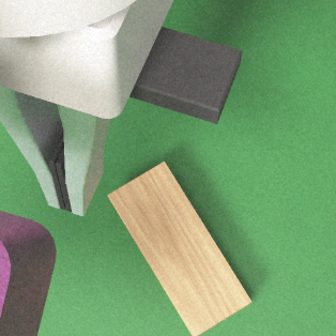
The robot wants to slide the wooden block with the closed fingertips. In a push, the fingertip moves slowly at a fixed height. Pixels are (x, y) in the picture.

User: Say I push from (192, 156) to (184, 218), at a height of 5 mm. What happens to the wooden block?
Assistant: It slides, and turns counterclockwise by about 20° (seen from above).
